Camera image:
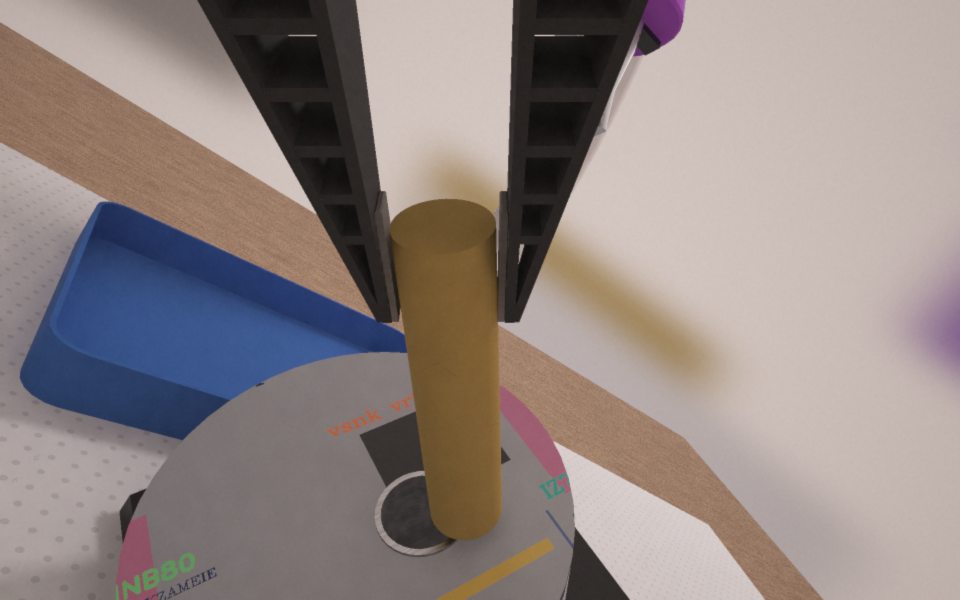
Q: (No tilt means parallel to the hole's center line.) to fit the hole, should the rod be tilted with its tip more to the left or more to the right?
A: left
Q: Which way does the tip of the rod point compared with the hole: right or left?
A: Right
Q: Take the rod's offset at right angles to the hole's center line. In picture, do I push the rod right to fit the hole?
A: No
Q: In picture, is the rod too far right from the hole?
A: Yes
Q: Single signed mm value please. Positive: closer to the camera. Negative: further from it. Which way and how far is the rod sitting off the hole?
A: 1.9
